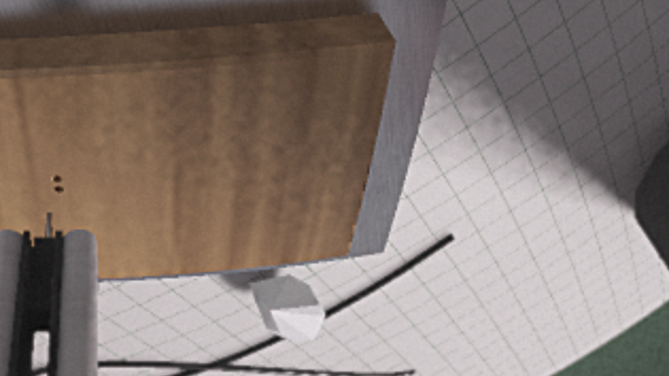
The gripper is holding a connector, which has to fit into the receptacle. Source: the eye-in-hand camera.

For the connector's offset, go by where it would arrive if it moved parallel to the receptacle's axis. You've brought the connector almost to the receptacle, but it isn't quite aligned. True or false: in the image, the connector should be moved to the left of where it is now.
False
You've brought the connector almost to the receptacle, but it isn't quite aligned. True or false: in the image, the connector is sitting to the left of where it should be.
True
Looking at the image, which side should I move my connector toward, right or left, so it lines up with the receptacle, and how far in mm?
Right, 0.9 mm
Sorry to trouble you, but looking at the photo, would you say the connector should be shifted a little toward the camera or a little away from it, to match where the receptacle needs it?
away
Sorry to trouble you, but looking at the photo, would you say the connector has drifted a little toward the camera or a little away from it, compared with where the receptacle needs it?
toward
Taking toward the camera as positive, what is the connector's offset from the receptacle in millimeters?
4.7 mm
